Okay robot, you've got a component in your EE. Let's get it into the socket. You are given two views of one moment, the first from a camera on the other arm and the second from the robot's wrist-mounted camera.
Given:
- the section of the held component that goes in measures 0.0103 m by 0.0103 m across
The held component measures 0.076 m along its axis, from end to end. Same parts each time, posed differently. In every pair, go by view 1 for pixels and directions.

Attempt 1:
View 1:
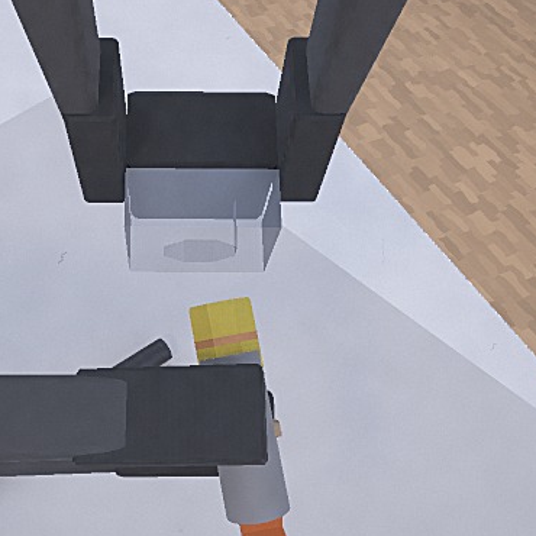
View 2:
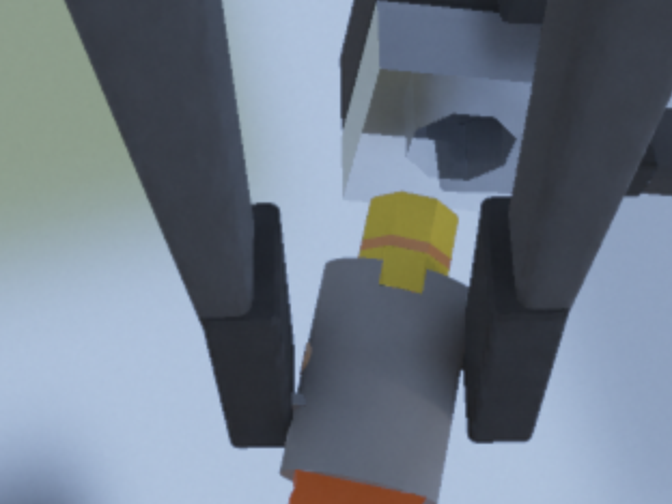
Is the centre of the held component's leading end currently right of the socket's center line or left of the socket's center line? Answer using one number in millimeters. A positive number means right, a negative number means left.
3.0
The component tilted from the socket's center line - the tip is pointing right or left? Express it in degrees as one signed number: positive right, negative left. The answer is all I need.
-10
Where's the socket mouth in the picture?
[199, 251]
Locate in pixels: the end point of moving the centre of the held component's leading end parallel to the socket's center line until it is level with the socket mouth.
[217, 261]

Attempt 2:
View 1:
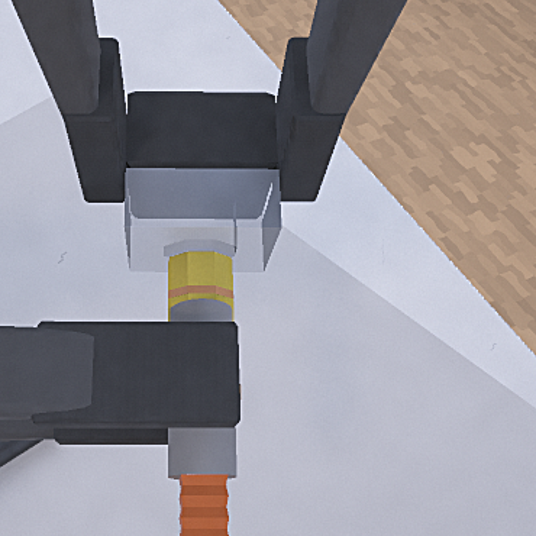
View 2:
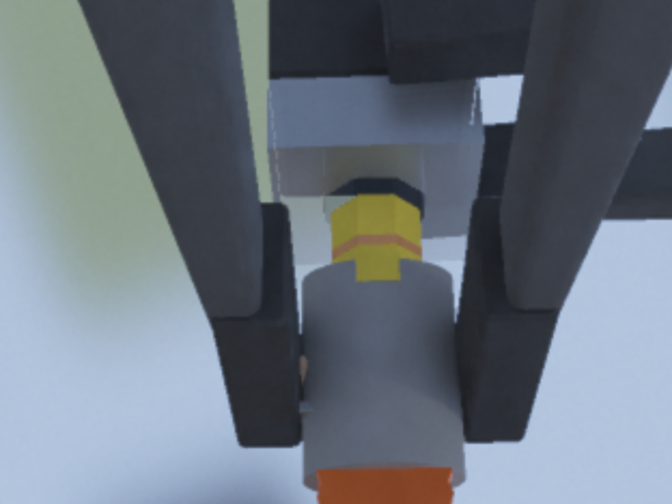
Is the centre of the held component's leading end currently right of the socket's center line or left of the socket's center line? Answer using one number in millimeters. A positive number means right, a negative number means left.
0.0
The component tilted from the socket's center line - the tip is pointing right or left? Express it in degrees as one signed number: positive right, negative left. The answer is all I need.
0
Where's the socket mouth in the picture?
[199, 251]
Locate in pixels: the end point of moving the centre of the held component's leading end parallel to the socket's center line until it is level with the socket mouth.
[199, 251]

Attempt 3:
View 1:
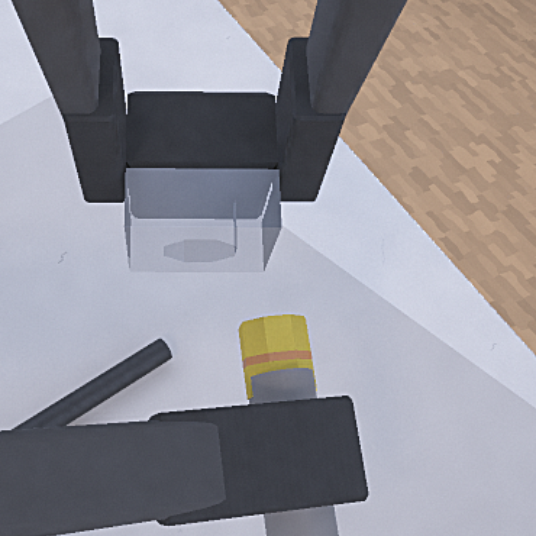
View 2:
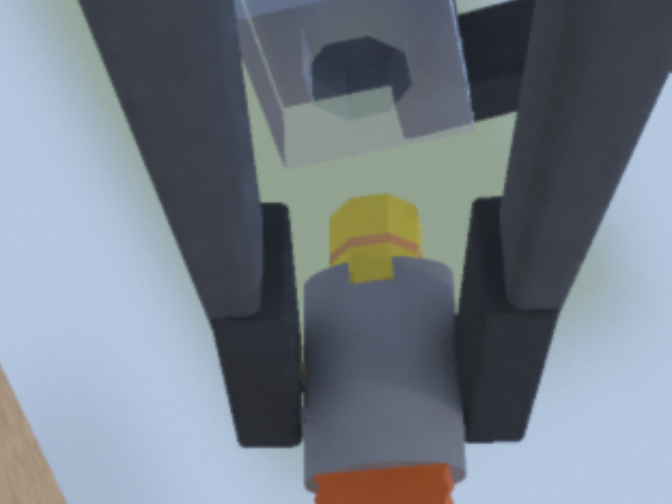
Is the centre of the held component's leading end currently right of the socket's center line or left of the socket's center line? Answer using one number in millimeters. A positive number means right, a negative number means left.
11.3
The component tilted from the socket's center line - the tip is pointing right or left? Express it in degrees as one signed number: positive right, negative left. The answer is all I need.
-6
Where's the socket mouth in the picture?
[199, 251]
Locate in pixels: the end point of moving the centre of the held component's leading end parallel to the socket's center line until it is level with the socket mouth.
[268, 253]

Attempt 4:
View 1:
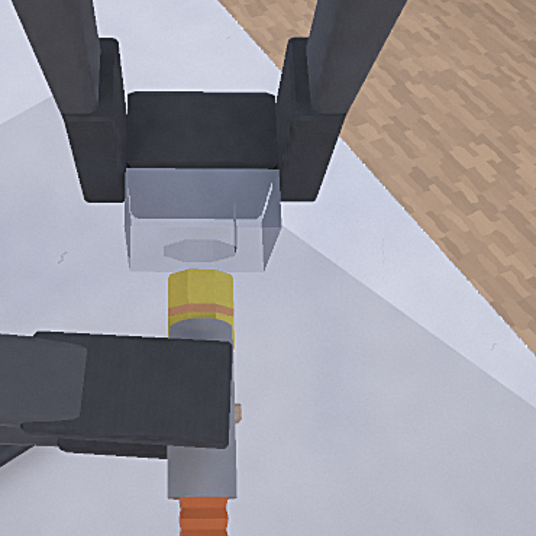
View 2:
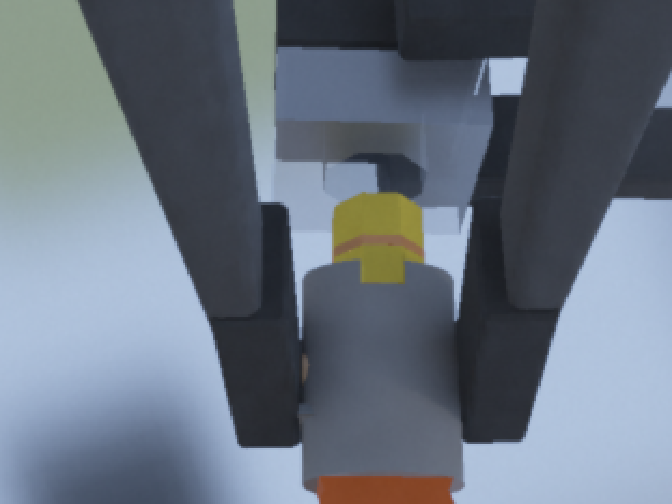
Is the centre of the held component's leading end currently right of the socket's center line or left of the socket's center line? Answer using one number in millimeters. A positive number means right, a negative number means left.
0.0
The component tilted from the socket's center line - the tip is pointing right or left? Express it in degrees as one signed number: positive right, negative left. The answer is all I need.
0
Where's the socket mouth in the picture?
[199, 251]
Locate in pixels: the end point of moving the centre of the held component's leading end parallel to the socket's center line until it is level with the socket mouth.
[199, 251]

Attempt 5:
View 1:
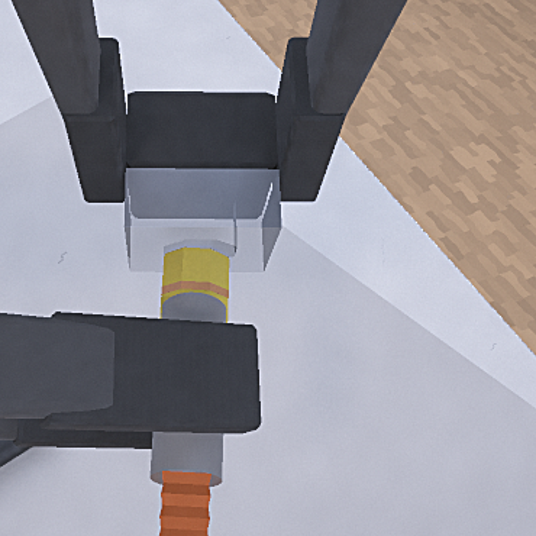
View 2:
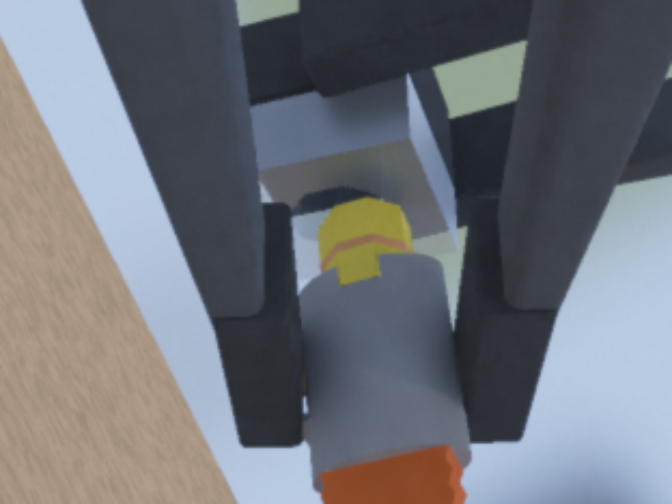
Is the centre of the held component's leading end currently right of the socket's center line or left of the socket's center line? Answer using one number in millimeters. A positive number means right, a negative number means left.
-0.6
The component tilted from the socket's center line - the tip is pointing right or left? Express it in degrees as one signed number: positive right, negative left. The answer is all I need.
3
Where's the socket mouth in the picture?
[199, 251]
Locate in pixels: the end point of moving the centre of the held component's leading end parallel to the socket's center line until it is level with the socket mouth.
[196, 245]

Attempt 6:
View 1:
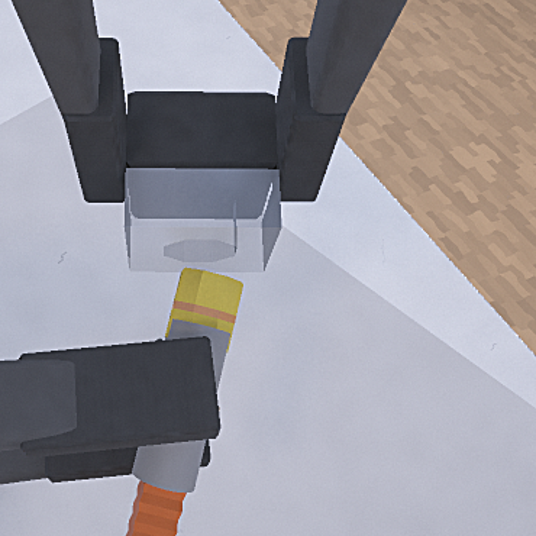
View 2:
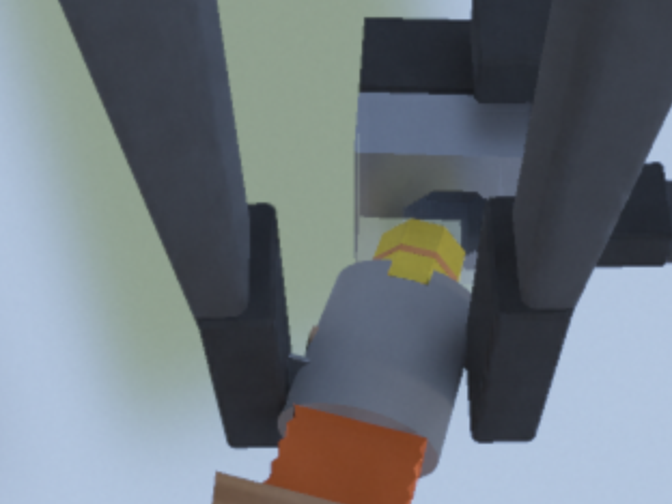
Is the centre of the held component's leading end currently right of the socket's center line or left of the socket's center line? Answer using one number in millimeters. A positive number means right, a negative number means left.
2.1
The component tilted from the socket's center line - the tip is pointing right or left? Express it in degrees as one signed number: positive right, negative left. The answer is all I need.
15
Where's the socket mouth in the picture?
[199, 251]
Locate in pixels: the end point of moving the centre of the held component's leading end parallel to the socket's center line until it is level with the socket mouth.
[212, 257]
